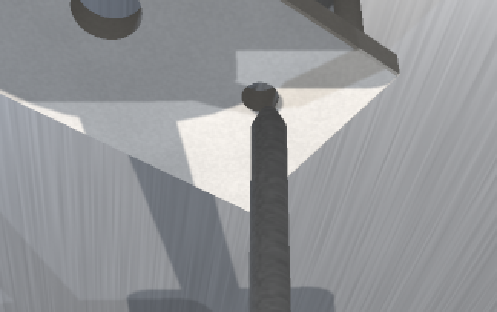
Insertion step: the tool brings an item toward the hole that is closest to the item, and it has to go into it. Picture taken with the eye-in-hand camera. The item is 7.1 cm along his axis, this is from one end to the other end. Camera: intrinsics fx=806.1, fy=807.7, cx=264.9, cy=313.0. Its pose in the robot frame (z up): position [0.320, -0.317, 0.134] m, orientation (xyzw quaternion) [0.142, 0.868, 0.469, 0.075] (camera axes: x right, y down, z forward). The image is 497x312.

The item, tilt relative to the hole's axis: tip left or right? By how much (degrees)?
0°
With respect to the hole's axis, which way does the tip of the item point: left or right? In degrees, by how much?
0°
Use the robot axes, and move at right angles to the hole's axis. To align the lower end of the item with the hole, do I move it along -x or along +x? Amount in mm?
0.8 mm +x
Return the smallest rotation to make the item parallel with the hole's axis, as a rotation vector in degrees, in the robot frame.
[0, 0, 0]
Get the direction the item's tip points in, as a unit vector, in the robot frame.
[0.00, 0.00, -1.00]
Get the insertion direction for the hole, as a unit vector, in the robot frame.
[0.00, 0.00, -1.00]
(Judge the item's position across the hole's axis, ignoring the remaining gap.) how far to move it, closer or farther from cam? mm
closer, 1.9 mm
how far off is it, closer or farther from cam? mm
farther, 1.9 mm
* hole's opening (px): (260, 97)
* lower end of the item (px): (268, 112)
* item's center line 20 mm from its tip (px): (269, 199)
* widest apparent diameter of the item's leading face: 18 px
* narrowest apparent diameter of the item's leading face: 13 px
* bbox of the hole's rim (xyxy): [241, 82, 278, 111]
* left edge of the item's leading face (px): (259, 112)
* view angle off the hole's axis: 42°
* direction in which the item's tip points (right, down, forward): [0.00, -0.84, 0.55]
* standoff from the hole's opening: 1.8 mm
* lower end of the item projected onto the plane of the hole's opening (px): (268, 105)
